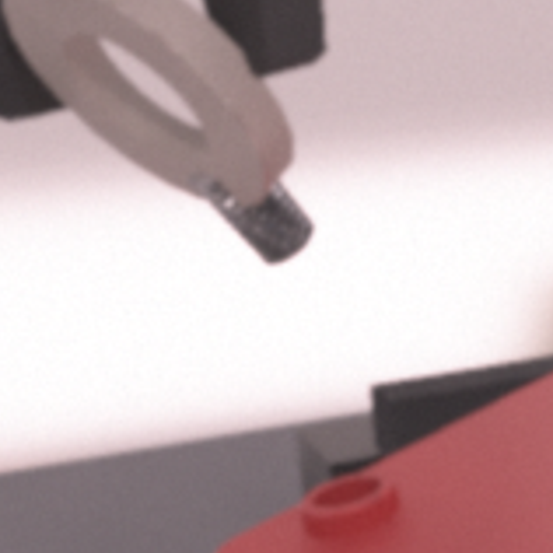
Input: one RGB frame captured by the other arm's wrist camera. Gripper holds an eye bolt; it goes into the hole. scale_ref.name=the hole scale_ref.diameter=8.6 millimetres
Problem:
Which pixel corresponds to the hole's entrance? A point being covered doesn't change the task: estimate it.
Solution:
[346, 492]

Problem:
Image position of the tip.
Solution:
[290, 244]

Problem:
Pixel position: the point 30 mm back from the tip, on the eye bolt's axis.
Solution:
[118, 48]

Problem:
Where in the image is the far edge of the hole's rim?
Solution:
[343, 480]

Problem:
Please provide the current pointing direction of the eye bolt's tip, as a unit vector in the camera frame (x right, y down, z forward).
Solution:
[0.46, 0.67, 0.58]

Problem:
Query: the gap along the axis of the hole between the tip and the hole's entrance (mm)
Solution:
31.0 mm

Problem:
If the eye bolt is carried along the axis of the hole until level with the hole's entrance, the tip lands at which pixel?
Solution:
[355, 487]

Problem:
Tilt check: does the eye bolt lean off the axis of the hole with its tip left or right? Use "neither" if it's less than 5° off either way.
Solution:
Right

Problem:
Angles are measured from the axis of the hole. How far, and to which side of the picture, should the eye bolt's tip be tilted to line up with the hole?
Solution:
23.1° to the left

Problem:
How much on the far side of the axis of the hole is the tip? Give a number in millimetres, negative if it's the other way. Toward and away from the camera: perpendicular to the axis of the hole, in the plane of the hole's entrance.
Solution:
0.8

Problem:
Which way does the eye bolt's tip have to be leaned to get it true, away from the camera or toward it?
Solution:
Toward

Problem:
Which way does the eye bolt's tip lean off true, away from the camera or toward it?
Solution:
Away

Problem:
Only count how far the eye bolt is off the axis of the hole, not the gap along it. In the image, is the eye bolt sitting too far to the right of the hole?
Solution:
Yes
